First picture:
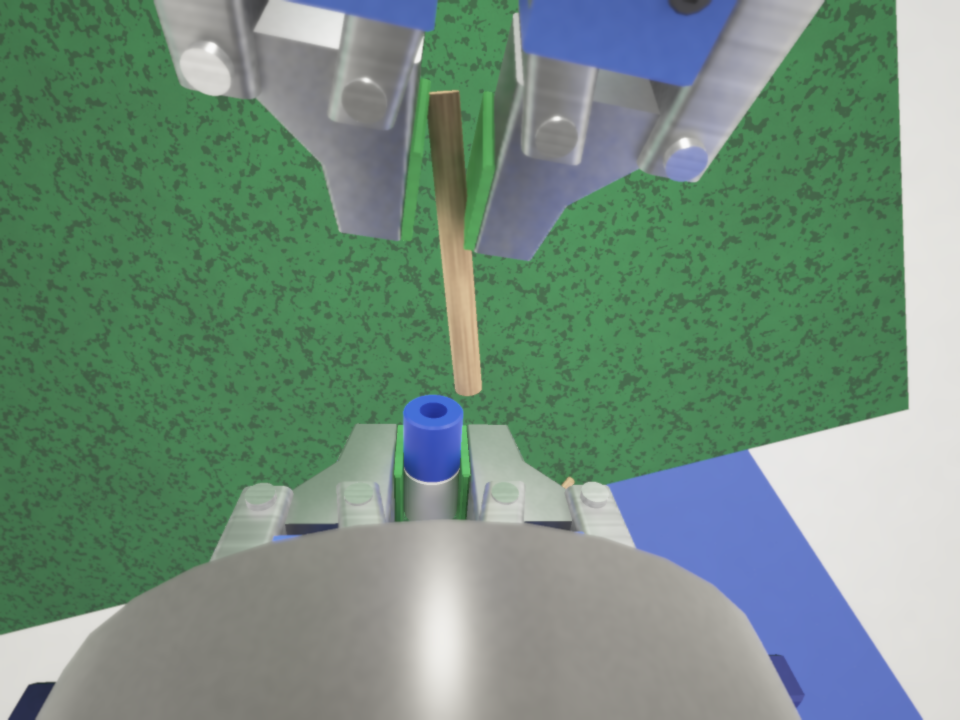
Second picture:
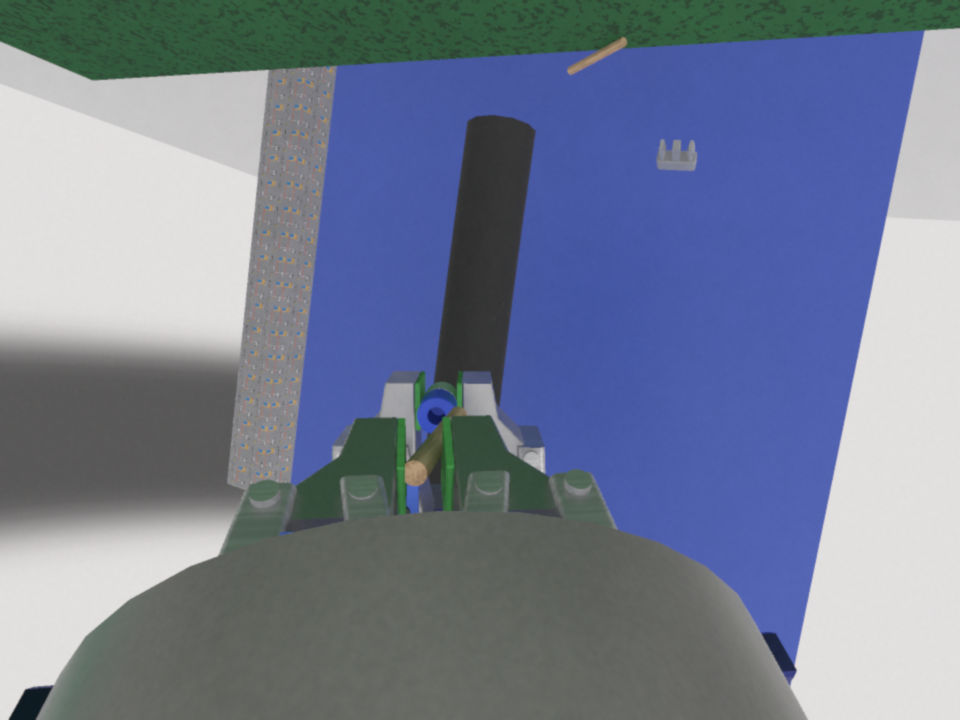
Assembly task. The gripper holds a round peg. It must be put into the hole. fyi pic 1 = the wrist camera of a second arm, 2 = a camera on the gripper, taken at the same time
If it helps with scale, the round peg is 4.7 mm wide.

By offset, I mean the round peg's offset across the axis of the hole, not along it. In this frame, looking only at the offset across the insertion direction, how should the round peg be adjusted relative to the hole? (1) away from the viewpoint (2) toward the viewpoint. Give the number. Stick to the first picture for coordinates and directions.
2

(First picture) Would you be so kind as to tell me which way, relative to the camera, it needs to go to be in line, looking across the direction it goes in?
Toward the camera

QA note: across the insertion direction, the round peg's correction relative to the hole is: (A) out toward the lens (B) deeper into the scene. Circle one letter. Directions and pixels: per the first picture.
A

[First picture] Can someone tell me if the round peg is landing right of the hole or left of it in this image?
It's landing right of it.

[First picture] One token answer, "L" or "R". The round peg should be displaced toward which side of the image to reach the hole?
L

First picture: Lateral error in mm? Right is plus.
6.0 mm

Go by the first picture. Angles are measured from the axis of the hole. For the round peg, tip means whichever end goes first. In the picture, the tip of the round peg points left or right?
right

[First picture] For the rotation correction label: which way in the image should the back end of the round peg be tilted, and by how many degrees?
Right, 8°
